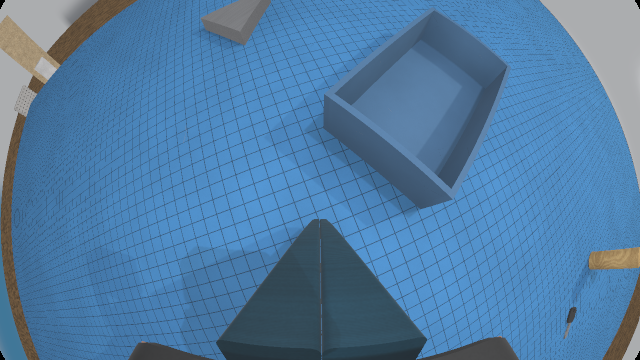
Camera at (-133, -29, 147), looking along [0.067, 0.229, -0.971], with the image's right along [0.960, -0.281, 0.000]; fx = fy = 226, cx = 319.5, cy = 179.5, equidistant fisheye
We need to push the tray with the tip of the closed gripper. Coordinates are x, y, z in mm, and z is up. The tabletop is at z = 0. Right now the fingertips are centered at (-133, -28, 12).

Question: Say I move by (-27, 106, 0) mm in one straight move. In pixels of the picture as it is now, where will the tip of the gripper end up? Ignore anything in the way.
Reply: (245, 98)

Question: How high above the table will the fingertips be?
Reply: 12 mm

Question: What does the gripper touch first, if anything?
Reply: Nothing

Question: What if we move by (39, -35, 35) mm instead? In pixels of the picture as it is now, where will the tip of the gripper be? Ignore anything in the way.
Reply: (420, 273)

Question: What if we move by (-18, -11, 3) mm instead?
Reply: (295, 258)
